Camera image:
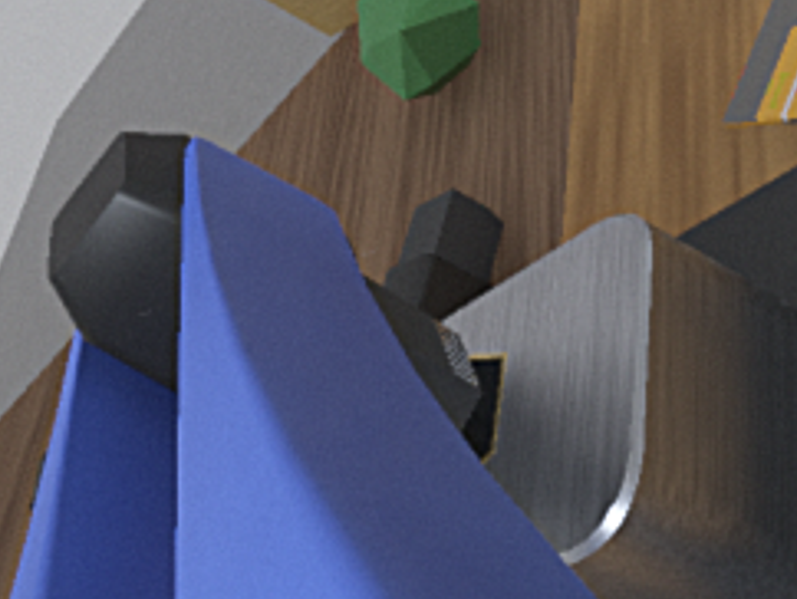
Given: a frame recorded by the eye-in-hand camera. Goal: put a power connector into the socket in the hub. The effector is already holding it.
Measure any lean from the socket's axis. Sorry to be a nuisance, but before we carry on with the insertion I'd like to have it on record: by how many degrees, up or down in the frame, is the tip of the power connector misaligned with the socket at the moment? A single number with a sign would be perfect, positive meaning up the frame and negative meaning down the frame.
-3°
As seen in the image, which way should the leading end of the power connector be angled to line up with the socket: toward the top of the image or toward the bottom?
top
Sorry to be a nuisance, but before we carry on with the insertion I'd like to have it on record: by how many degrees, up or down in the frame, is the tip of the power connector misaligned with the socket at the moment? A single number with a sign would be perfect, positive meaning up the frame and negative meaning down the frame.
-3°
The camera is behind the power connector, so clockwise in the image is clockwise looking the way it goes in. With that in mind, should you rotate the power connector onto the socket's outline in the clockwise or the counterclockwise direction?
Rotate it in the clockwise direction.
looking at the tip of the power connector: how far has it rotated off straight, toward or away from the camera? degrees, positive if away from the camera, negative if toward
+5°
